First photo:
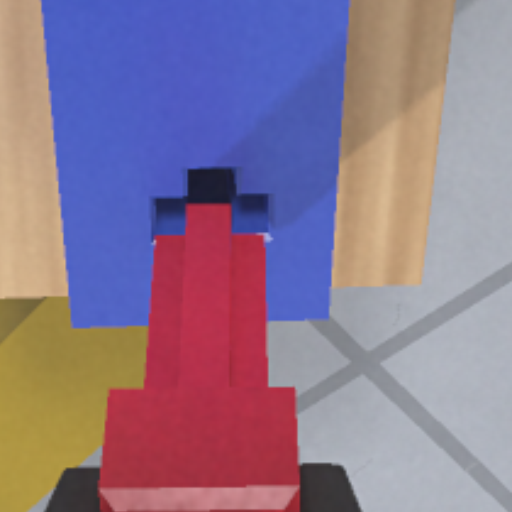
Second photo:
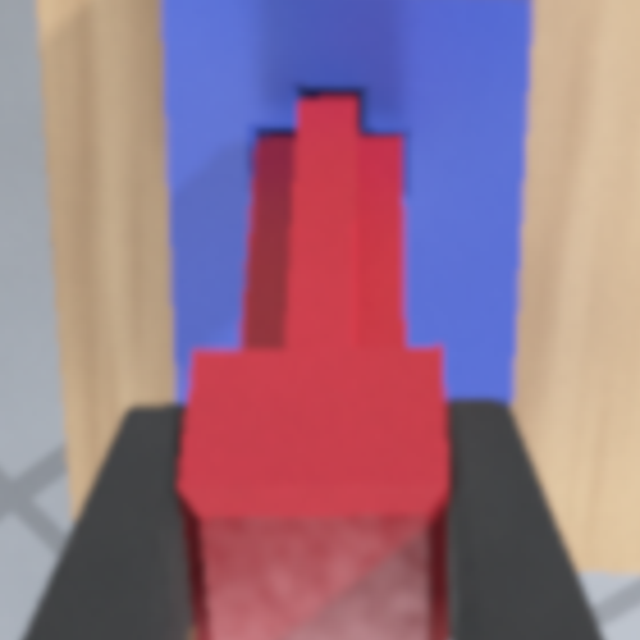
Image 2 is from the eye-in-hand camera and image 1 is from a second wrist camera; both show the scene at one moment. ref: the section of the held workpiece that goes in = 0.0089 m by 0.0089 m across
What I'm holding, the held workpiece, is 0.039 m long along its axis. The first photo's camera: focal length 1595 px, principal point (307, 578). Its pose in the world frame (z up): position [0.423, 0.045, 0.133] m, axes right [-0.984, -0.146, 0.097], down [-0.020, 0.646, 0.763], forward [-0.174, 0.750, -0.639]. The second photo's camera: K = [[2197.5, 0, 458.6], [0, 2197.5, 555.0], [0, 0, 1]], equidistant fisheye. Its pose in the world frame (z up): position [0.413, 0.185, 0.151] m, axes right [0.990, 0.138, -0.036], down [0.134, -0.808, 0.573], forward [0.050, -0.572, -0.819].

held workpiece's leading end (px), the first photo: (210, 250)
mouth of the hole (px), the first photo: (212, 218)
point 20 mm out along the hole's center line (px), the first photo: (228, 385)
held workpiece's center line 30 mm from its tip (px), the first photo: (205, 480)
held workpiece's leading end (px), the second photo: (329, 157)
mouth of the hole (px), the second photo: (328, 161)
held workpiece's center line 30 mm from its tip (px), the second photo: (320, 470)
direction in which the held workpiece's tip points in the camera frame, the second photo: [-0.03, -0.68, 0.74]
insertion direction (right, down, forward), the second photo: [0.04, -0.57, 0.82]
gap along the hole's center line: 2 mm
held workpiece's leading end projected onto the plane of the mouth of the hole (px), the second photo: (333, 141)
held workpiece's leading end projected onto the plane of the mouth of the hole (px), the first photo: (209, 232)
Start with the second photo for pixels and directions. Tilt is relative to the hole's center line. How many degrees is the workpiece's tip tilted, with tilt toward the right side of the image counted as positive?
-5°
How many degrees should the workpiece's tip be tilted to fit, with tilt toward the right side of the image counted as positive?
5°
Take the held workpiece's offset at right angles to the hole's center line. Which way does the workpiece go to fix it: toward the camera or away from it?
Away from the camera, 1 mm.
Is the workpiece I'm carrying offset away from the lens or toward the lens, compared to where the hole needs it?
It's offset toward the lens.
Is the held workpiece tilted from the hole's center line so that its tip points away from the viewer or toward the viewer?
toward
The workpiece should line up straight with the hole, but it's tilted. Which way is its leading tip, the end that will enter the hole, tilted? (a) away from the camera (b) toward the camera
b
